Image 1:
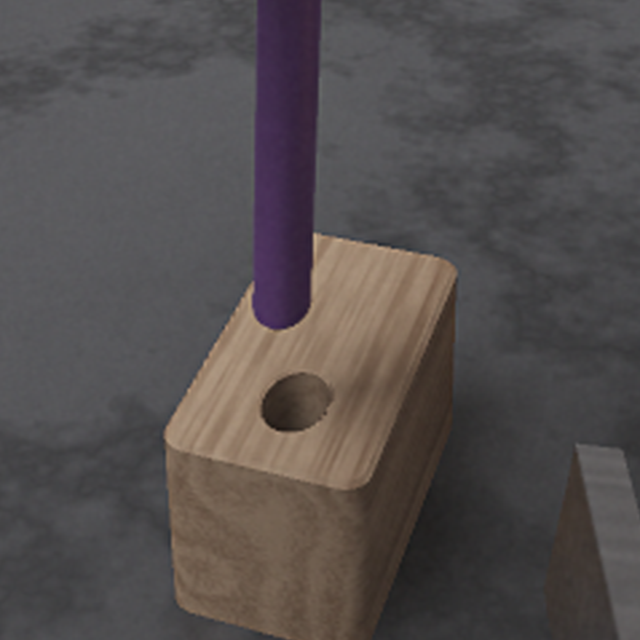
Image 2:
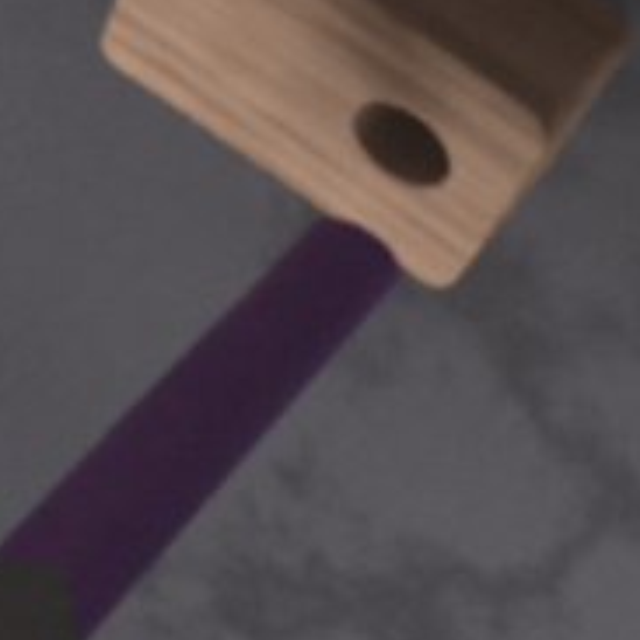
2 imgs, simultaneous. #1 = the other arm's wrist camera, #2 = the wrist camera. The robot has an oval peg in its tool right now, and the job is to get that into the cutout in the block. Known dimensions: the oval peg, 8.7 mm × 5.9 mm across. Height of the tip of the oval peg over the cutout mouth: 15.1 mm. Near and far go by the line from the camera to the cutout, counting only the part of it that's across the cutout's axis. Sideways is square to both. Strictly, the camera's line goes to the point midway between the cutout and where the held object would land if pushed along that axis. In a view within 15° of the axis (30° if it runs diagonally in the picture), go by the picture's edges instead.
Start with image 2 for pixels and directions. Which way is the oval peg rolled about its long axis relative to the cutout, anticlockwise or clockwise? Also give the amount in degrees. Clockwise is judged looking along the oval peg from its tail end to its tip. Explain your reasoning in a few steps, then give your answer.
Across its tip, its midline runs from (316, 229) to (396, 274)
Matched to the cutout, that would run from (319, 224) to (394, 278)
So it's rolled about 8° anticlockwise
So: anticlockwise, 8 degrees

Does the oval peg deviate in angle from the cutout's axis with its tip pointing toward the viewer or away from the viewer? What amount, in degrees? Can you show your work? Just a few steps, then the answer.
Tip at (356, 251)
30 mm back along its center line: (173, 449)
If it were straight, that would be at (168, 459)
The difference has a component of 11.2 px toward the viewer
At about 9.05 px/mm, that's 11.2 / 9.05 = 1.2 mm
Its tail end leans asin(1.2 / 30) = 2° that way, so its tip points away from the viewer
So: away, 2 degrees

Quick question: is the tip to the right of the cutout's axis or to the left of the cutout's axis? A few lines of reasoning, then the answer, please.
Tip at (356, 251), cutout at (399, 145)
Gap along the axis ≈ 15.1 mm
Pushed straight in, it lands at (431, 169)
Its miss has a component of 39.5 px to the right
Scale that way ≈ 11.36 px/mm
Offset = 39.5 / 11.36 = 3.5 mm
So: right
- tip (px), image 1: (281, 306)
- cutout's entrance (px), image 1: (296, 399)
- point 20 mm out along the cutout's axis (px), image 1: (292, 247)
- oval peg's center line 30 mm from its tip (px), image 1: (288, 50)
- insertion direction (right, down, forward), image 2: [0.52, -0.65, 0.55]
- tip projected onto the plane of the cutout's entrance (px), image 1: (284, 420)

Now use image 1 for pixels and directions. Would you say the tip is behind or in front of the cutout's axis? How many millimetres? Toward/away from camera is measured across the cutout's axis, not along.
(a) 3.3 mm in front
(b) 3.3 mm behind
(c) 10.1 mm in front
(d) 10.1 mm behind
a

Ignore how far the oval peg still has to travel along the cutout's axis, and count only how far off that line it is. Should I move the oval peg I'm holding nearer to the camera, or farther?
I should move it farther.
